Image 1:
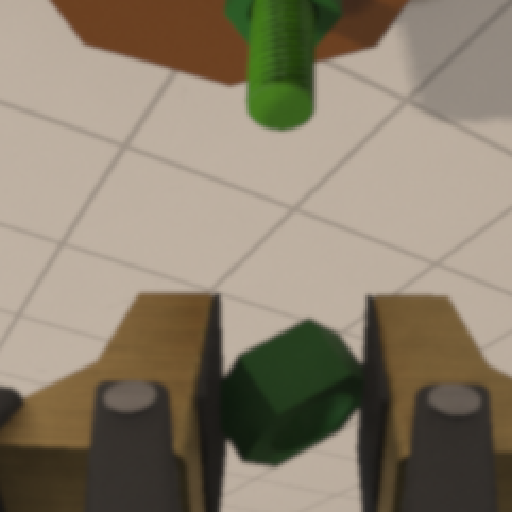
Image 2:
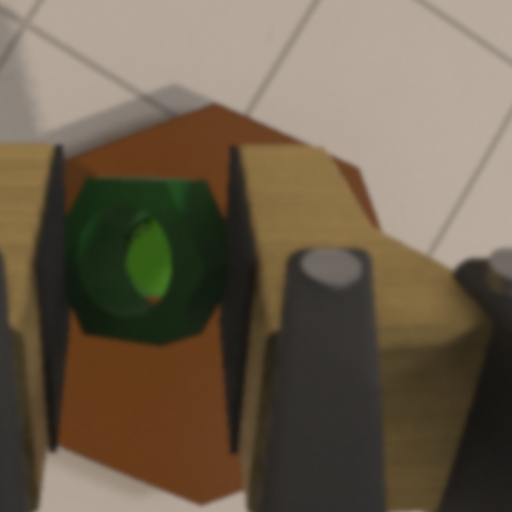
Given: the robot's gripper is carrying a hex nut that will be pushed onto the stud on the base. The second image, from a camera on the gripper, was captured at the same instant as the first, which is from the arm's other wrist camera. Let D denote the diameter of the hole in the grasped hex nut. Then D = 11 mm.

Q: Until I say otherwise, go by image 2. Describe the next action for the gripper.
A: Tilt the hex nut's rear end 32.1° right, pivoting on its leading end. Shift the hex nut 4.8 mm down in the image. Then guide it straight on.

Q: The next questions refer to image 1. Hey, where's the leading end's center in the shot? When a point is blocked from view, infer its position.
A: x=273, y=367

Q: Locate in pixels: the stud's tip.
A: x=280, y=109

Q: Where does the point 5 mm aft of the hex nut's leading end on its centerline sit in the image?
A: x=295, y=400

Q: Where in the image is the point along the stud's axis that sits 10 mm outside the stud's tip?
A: x=279, y=163

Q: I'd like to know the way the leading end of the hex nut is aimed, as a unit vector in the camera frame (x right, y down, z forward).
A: [-0.52, -0.73, 0.43]

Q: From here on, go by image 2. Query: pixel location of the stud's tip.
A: x=159, y=262

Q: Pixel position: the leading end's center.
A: x=167, y=254

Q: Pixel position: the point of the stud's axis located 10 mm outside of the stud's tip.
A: x=160, y=270

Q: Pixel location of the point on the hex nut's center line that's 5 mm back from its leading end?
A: x=141, y=257

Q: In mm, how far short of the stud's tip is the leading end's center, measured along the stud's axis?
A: 37.3 mm

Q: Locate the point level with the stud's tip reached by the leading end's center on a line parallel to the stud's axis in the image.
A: x=161, y=228

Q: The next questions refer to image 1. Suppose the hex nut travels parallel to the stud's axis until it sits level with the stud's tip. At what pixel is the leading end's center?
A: x=279, y=132
